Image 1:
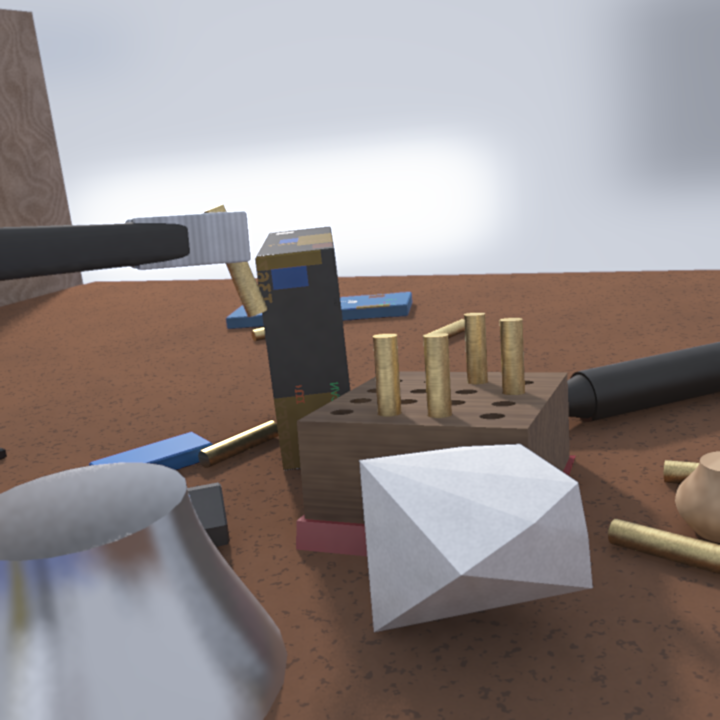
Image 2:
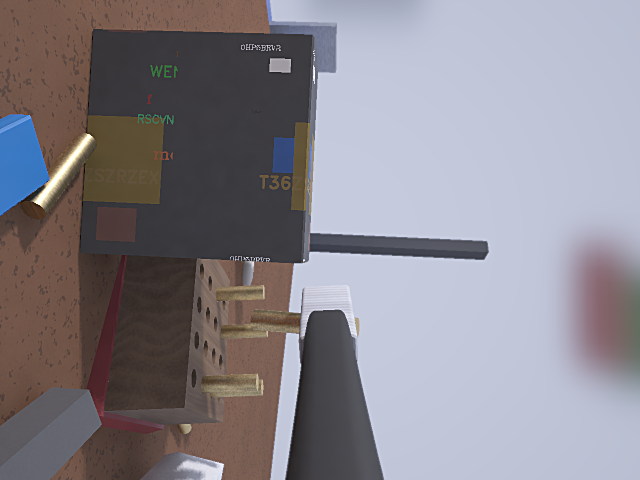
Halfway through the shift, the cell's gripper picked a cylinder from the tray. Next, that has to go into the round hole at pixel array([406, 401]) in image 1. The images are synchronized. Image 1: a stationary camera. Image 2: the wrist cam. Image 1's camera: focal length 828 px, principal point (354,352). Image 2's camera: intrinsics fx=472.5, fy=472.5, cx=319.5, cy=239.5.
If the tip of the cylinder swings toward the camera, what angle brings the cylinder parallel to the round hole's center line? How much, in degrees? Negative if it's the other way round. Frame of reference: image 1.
5

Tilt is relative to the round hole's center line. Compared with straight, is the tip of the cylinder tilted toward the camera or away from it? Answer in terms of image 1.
The tip is tilted 5° away from the camera.

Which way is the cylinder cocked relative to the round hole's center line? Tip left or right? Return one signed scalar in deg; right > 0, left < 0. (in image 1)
17

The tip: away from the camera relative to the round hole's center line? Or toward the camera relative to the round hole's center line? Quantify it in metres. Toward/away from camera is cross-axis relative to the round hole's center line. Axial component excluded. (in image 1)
0.016 m away

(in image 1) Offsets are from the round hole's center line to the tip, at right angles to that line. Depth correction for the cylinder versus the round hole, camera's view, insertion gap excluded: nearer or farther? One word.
nearer

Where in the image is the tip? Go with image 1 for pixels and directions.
(257,312)

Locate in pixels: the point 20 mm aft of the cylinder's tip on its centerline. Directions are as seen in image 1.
(230,248)

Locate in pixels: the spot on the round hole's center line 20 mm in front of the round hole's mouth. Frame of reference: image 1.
(401,330)

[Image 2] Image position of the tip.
(254,319)

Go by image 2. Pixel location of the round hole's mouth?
(205,348)

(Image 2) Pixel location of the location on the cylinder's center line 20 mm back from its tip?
(316,324)

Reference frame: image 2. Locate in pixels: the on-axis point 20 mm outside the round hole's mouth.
(256,346)

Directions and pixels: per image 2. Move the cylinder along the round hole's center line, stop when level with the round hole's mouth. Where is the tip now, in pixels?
(171,322)

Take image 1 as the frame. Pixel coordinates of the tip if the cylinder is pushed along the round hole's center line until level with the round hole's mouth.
(265,399)

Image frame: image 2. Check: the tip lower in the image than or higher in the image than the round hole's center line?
Higher
